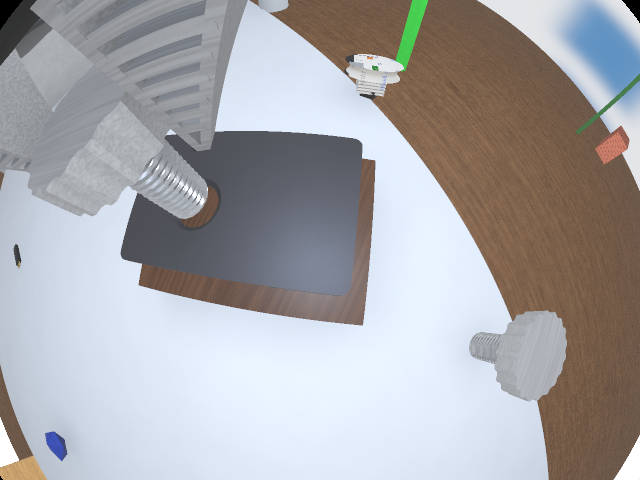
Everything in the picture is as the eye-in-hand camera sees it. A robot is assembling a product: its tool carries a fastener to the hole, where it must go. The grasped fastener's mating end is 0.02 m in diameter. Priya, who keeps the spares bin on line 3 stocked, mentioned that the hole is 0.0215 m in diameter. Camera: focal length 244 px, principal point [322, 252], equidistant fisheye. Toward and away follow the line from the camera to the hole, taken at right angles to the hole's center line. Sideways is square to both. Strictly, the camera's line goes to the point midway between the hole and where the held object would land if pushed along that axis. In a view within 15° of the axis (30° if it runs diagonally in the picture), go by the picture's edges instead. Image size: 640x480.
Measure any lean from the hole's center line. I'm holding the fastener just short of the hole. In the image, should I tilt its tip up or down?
Down
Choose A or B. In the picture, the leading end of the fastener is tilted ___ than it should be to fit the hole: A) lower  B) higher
B
